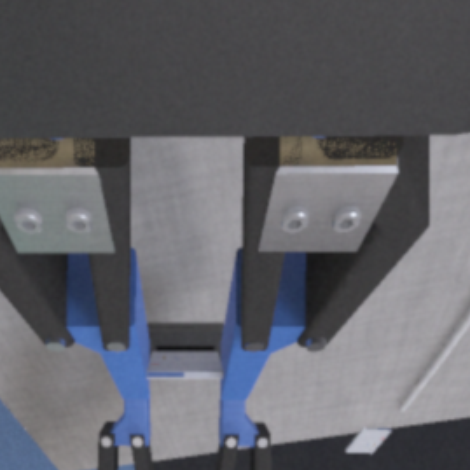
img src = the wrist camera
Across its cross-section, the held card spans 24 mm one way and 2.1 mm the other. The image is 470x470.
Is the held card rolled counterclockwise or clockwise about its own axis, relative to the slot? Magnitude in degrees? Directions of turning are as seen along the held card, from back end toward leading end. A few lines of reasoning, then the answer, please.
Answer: Across its leading end, its midline runs from x=152, y=355 to x=217, y=355
Matched to the slot, that would run from x=152, y=355 to x=217, y=355
So it's rolled about 0°
Final answer: 0 degrees

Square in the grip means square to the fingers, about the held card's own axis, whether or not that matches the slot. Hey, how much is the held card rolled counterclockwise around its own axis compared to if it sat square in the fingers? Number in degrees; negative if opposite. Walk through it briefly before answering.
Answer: Across its leading end, its midline runs from x=152, y=355 to x=217, y=355
Square in the fingers, that would run from x=152, y=355 to x=217, y=355
So it's rolled about 0°
Final answer: 0

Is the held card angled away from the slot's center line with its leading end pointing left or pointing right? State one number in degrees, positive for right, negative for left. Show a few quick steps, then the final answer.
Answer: Leading end at x=184, y=355
30 mm back along its center line: x=184, y=373
If it were straight, that would be at x=184, y=373
The difference has a component of 0.4 px right
At about 3.15 px/mm, that's 0.4 / 3.15 = 0.1 mm
Its back end leans asin(0.1 / 30) = 0° that way
Final answer: 0

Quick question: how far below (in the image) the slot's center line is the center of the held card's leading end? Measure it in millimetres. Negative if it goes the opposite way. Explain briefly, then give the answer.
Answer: Leading end at x=184, y=355, slot at x=185, y=349
Gap along the axis ≈ 26.9 mm
Pushed straight in, it lands at x=185, y=342
Its miss has a component of 6.6 px up in the image
Scale that way ≈ 2.61 px/mm
Offset = 6.6 / 2.61 = 2.5 mm
Final answer: -2.5
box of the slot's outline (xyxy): [156, 346, 214, 352]
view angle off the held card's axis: 10 degrees
